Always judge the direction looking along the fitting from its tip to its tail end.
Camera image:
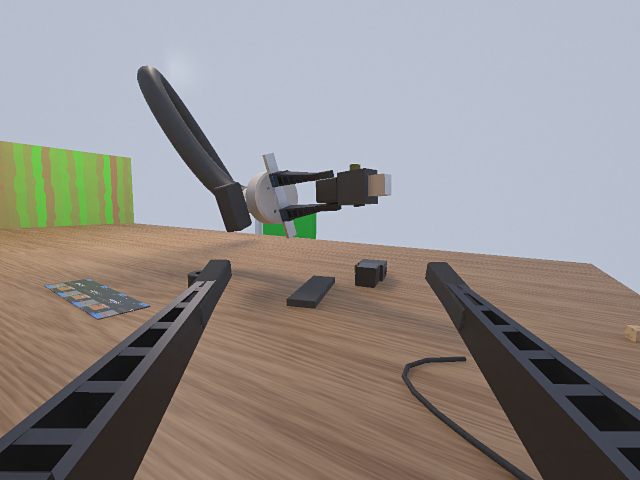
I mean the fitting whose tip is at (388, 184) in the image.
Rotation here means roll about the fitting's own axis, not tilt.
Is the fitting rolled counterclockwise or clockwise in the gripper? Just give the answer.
Clockwise
